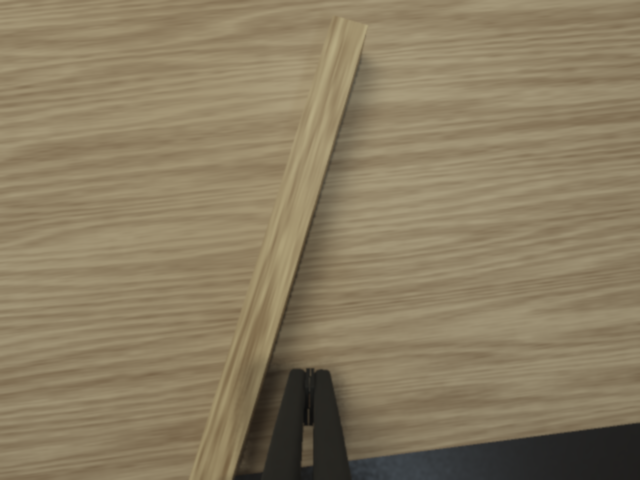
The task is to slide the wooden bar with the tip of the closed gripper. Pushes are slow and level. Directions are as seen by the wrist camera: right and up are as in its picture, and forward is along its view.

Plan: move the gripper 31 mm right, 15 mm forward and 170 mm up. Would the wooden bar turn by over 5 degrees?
No.

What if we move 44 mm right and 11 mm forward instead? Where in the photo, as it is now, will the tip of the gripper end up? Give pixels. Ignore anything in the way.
[402, 376]

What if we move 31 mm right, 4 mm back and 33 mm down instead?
[380, 465]
